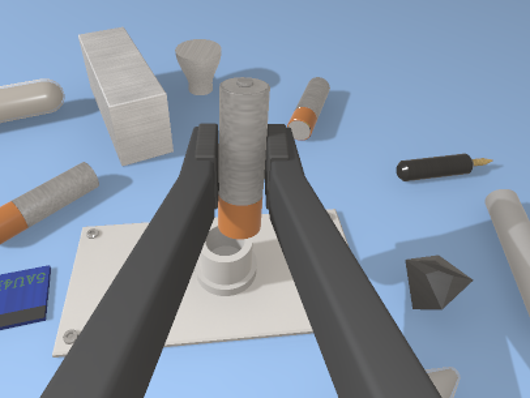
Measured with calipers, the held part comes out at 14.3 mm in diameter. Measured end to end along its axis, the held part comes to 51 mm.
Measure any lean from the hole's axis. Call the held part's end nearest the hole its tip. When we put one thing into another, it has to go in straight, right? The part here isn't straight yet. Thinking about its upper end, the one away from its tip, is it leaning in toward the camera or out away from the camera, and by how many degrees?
Out away from the camera, 11 degrees.
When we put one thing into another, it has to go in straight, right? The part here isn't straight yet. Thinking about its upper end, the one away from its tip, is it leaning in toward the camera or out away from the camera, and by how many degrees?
Out away from the camera, 11 degrees.
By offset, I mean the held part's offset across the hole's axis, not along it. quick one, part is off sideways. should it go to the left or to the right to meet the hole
to the left
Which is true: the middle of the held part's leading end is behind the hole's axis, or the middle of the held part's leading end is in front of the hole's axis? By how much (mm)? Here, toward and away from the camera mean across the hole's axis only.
10.5 mm in front
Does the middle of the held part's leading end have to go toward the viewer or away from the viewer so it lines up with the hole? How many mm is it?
10.5 mm away
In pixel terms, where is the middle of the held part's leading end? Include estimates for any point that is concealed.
(239, 226)
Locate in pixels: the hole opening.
(225, 239)
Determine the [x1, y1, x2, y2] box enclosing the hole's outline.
[205, 224, 244, 255]
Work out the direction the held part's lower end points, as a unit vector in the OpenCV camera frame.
[-0.03, 0.89, 0.46]
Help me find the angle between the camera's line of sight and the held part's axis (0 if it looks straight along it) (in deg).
52
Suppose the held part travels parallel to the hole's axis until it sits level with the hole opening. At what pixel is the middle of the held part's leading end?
(239, 262)
